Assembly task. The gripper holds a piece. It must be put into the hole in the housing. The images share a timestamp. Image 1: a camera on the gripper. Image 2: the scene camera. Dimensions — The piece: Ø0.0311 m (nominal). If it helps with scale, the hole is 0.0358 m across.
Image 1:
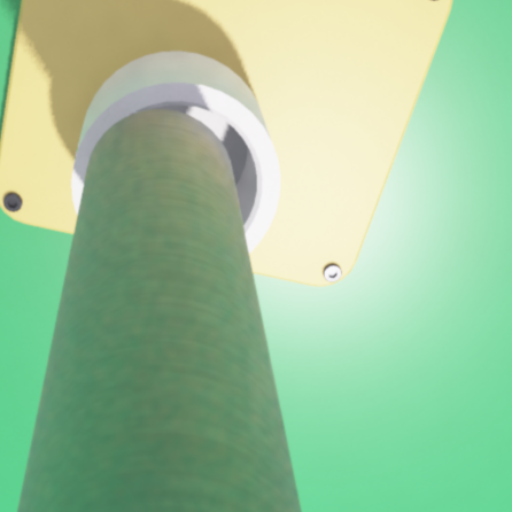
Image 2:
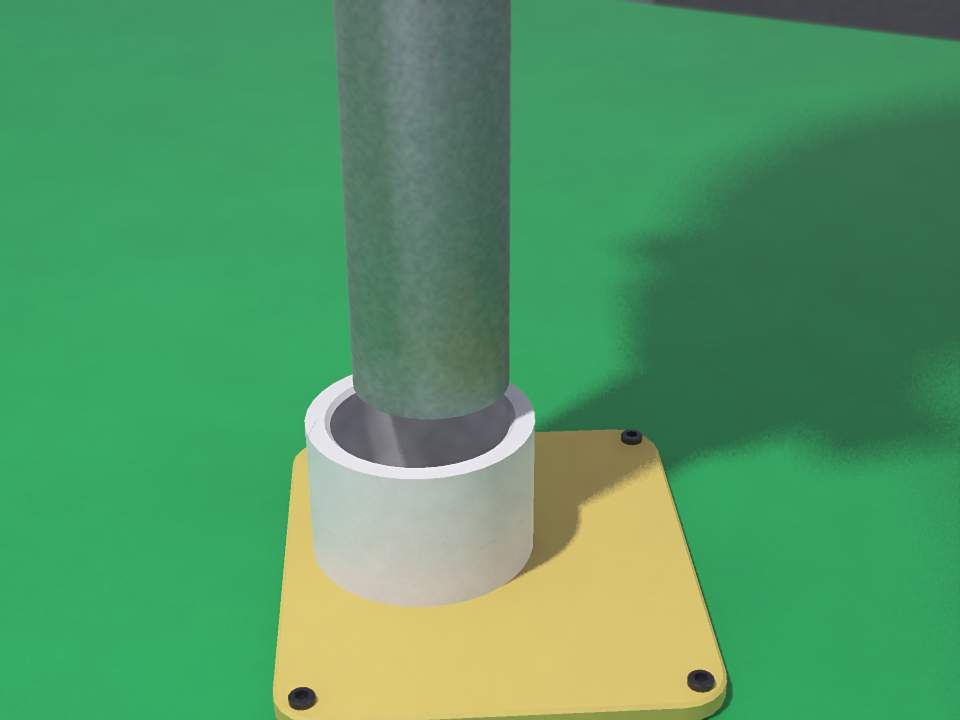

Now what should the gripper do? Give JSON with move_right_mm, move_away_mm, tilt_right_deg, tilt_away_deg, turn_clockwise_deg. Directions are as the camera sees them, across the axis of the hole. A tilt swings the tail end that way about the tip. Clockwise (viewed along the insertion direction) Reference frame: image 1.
{"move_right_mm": 3.5, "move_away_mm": 3.5, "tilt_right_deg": 0, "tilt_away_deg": 0, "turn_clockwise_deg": 0}
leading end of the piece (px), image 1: (159, 182)
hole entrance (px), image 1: (175, 188)
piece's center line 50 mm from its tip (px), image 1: (159, 285)
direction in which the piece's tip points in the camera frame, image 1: [0.00, -0.52, 0.86]
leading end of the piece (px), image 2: (431, 379)
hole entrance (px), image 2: (420, 416)
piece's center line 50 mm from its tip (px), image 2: (425, 141)
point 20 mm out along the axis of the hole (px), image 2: (417, 326)
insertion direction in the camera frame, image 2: [0.01, 0.88, 0.48]
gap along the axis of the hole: 0.0059 m
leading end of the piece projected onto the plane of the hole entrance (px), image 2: (431, 405)
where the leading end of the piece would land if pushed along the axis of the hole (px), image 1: (159, 173)
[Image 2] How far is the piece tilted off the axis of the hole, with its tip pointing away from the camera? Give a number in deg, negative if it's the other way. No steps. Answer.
0
